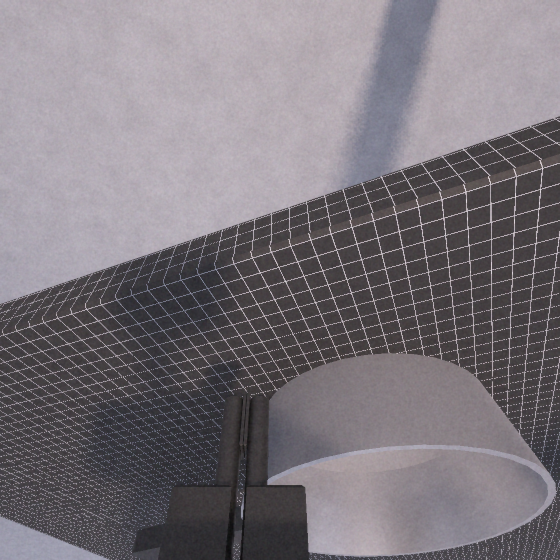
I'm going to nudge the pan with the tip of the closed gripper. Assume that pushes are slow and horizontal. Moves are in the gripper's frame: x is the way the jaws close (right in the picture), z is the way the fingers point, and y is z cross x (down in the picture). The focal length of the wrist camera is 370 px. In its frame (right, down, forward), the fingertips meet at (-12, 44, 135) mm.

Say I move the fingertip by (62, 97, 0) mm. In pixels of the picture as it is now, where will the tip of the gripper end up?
(370, 499)

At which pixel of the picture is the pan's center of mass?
(367, 453)

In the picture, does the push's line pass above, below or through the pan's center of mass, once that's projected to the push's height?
Through it

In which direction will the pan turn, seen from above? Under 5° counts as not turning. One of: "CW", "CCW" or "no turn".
no turn

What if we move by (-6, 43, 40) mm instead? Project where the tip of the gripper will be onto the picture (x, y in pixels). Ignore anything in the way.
(245, 376)
